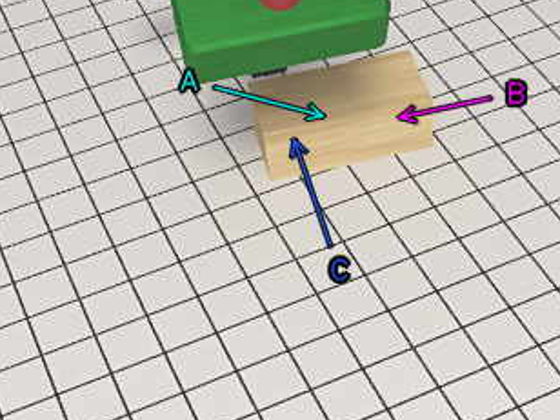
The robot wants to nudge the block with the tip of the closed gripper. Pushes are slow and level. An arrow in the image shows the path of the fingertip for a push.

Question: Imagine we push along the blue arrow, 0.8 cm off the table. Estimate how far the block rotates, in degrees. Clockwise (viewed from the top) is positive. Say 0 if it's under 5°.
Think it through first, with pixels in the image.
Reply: The push goes from (330, 246) to (294, 140).
In the image, it goes mostly up.
The center of mass is at (340, 114). Projected to the push's height, it's at (341, 124).
The push's line passes left of the center of mass.
Pushing up, left of the center of mass, turns it clockwise.
Answer: 23
